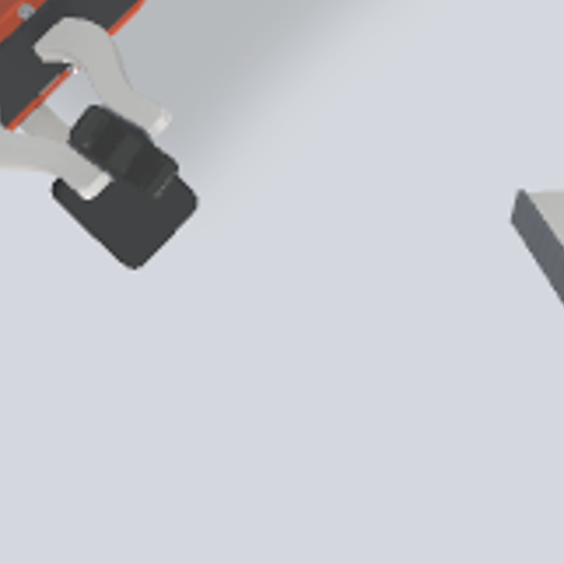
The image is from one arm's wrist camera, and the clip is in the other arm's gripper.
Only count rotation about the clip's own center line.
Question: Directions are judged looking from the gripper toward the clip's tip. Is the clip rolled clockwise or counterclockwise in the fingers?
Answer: Clockwise
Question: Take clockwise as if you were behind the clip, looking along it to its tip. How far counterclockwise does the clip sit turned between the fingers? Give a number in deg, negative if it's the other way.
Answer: -9
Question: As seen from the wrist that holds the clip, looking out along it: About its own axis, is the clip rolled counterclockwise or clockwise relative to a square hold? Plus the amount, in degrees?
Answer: 9 deg clockwise
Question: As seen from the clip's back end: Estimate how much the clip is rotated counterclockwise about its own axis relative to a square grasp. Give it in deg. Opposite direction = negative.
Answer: -9
